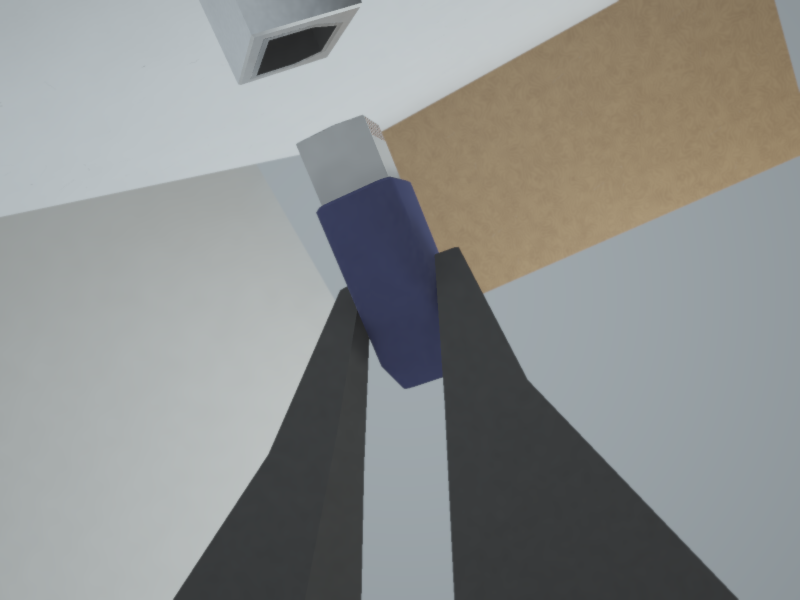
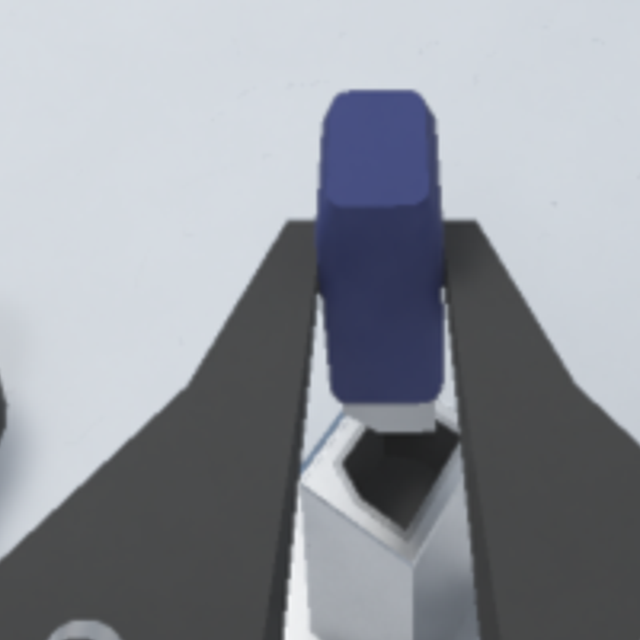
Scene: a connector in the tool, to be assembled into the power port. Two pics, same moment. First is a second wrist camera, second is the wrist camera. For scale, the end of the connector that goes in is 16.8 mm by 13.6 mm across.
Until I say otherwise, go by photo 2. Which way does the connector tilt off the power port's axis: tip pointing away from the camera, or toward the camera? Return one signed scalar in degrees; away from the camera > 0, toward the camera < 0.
7
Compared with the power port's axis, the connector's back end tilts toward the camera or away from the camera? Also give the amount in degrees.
Toward, 7 degrees
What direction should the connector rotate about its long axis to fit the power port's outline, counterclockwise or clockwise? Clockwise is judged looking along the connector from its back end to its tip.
Clockwise
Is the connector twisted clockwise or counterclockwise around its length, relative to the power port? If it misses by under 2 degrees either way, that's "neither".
Counterclockwise
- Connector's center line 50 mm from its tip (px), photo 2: [378, 152]
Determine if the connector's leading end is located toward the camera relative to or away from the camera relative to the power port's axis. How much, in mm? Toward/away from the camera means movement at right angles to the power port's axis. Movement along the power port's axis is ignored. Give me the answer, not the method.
Away, 0.9 mm
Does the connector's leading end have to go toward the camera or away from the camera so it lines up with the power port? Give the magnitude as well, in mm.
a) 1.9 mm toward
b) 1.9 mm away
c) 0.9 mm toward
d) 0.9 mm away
c
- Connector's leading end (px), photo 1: [340, 133]
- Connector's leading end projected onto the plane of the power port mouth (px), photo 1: [303, 46]
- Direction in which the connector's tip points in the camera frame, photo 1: [-0.38, -0.92, -0.10]
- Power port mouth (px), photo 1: [296, 48]
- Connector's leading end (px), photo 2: [388, 374]
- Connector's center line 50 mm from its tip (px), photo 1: [434, 359]
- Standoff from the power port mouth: 17.4 mm
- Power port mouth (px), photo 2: [398, 456]
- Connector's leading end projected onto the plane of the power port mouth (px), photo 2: [390, 451]
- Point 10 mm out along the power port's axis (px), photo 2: [397, 413]
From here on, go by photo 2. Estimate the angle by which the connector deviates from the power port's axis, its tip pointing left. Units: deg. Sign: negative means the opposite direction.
-1
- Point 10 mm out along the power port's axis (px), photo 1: [318, 100]
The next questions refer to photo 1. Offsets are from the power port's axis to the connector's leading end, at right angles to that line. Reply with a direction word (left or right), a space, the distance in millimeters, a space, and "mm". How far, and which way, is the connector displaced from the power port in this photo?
right 1.5 mm
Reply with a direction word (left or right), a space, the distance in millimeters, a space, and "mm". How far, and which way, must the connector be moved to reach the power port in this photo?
left 1.5 mm
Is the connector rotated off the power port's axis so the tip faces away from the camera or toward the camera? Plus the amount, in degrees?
Away, 7 degrees
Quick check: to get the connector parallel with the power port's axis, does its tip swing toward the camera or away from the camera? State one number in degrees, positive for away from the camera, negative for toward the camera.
-7
